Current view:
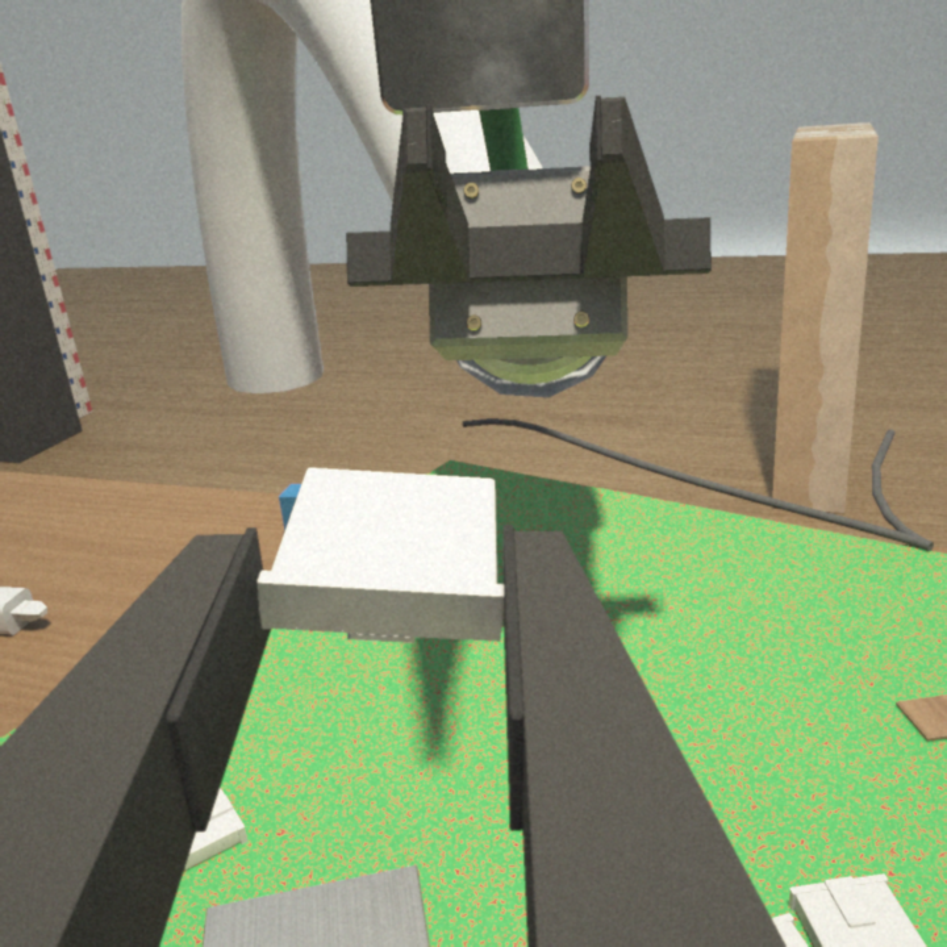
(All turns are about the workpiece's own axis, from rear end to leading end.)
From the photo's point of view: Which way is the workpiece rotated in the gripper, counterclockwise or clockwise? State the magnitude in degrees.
clockwise, 5°
